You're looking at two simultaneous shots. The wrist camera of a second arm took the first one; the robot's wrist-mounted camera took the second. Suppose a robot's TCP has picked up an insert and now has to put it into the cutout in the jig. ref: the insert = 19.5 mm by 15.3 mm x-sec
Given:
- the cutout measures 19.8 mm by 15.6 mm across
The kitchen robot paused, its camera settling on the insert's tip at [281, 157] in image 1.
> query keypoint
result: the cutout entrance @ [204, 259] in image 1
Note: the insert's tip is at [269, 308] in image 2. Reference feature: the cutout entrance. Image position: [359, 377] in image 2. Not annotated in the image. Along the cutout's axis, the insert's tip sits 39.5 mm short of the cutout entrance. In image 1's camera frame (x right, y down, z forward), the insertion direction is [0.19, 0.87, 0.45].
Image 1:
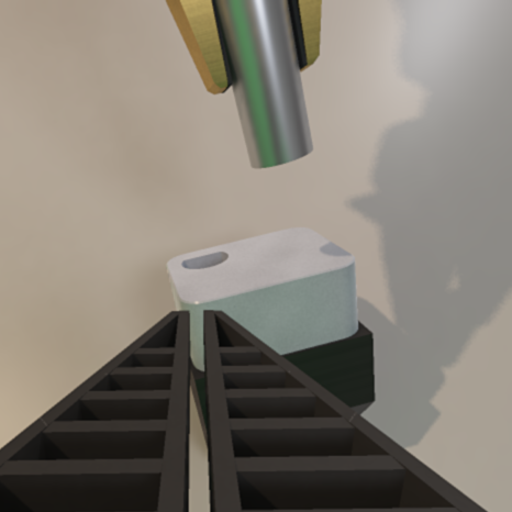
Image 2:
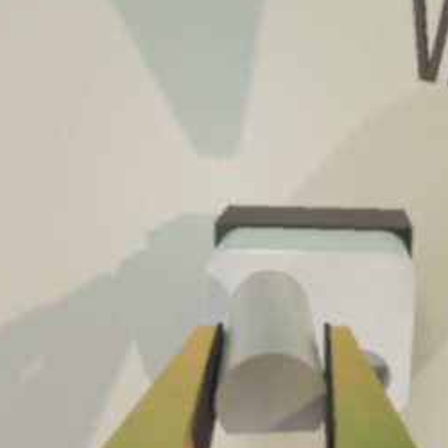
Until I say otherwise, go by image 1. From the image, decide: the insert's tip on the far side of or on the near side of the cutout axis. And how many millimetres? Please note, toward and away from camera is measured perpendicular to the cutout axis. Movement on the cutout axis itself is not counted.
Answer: 31.4 mm to the near side
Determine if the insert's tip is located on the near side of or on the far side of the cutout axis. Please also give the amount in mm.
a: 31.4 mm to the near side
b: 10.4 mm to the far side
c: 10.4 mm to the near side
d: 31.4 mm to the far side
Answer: a
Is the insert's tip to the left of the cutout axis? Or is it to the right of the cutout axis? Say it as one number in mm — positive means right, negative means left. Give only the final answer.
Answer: 32.2
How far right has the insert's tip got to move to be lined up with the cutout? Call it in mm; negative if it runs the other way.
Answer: -32.2
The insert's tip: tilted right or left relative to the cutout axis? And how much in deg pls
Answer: 5.8 degrees right
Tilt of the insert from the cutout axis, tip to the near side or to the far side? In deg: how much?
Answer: 1.7 degrees to the far side
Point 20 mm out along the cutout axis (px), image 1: [195, 212]
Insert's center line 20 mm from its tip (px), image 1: [267, 88]
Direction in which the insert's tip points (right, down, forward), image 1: [0.29, 0.84, 0.46]
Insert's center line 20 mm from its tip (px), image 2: [270, 340]
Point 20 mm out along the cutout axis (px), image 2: [362, 408]
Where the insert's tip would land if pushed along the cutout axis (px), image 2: [282, 262]
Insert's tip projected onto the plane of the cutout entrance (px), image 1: [294, 274]
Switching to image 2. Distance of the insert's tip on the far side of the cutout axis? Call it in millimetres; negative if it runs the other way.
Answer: -36.7
